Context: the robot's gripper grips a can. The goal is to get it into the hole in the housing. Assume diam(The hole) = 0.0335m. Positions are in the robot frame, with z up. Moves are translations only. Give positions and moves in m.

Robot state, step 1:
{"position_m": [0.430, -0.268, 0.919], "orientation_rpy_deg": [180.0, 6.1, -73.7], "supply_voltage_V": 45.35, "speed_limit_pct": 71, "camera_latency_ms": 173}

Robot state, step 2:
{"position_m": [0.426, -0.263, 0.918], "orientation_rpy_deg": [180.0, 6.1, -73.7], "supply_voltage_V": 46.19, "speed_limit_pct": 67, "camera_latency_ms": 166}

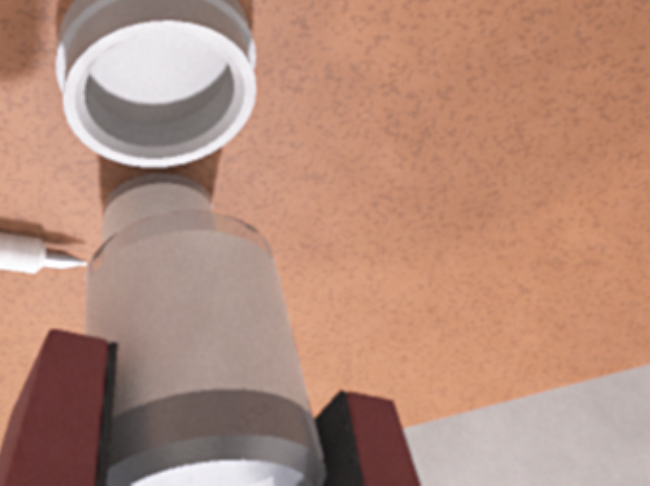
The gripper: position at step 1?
[0.430, -0.268, 0.919]
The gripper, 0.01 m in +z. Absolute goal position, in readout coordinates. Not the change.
[0.426, -0.263, 0.928]
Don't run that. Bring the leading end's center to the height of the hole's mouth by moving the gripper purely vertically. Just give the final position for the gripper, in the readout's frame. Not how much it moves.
[0.426, -0.263, 0.876]
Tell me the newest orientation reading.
[180.0, 6.1, -73.7]
